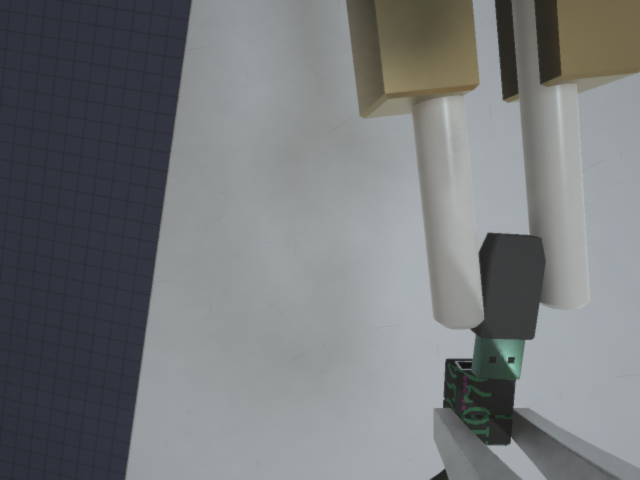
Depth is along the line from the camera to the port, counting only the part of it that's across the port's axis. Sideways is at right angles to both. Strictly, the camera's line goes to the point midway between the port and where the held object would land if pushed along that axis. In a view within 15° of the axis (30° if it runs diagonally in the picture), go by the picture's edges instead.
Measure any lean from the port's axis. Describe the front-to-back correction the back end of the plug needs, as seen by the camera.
Leaning toward the camera
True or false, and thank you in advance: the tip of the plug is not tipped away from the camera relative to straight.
True
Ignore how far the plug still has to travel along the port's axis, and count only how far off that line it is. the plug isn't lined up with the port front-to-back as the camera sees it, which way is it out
forward, toward the camera
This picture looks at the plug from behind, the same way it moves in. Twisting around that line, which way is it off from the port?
Counterclockwise.
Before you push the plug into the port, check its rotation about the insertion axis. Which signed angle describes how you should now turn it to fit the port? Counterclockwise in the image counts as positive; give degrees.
-5°
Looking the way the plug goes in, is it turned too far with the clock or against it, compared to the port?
Against it
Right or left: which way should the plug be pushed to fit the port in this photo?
It should be pushed to the left.
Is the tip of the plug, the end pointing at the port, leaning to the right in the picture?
No
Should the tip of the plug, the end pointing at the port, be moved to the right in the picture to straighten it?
Yes
